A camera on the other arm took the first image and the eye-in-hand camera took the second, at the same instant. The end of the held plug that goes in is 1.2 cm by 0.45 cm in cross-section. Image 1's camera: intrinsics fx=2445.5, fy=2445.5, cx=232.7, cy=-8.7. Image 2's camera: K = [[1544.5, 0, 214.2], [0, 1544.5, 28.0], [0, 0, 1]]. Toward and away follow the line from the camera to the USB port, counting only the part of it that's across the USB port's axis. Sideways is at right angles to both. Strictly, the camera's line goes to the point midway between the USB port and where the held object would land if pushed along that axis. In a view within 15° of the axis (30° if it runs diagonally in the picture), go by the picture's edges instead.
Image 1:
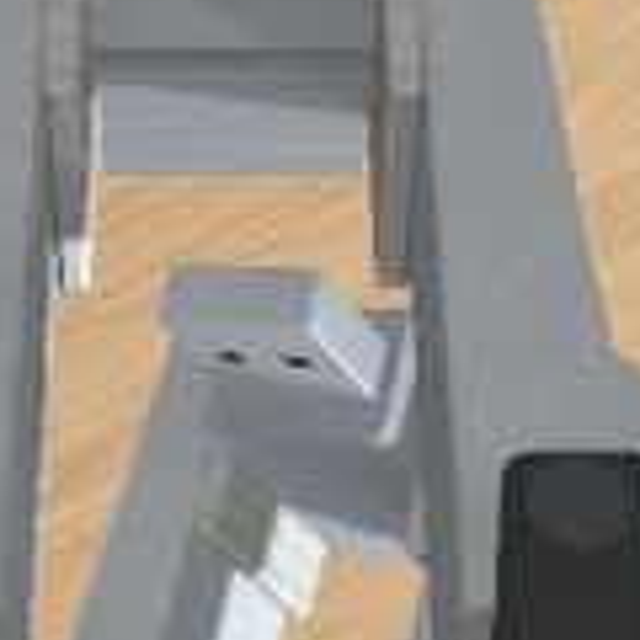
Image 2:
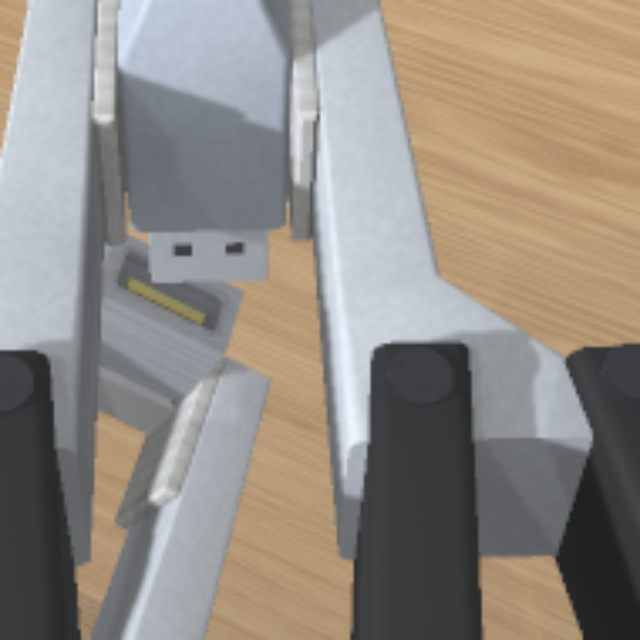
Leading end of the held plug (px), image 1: (237, 294)
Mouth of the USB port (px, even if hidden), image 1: (233, 116)
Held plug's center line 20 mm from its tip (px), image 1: (351, 415)
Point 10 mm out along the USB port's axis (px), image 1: (233, 193)
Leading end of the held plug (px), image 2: (209, 265)
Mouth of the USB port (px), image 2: (171, 291)
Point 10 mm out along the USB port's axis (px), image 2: (207, 247)
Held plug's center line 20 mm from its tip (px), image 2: (206, 138)
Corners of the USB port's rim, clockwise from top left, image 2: (127, 249), (225, 297), (215, 333), (115, 284)
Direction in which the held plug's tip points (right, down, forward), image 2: [0.01, 0.71, 0.70]
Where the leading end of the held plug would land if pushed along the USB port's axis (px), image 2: (156, 328)
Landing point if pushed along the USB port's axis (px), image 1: (237, 188)

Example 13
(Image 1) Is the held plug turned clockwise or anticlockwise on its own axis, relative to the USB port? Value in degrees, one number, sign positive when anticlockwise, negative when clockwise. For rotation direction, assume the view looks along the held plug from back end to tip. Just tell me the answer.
+15

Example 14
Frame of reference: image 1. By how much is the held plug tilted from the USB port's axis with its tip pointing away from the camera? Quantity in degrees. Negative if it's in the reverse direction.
+2

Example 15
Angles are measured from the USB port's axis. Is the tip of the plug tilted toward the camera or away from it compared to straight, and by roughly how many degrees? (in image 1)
Away from the camera, 2°

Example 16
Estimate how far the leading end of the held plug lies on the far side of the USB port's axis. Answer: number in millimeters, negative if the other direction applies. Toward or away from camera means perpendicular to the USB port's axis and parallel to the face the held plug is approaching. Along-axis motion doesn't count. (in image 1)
-5

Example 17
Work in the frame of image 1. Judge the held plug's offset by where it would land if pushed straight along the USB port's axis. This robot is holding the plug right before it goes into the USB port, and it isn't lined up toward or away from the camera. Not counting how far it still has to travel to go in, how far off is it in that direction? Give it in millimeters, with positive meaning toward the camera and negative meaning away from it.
+5 mm

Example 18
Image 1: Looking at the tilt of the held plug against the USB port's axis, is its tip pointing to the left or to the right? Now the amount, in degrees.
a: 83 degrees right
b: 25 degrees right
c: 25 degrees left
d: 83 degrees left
c

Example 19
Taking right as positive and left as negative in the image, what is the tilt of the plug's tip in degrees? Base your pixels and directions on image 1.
-25°

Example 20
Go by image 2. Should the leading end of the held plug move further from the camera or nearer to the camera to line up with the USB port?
Further
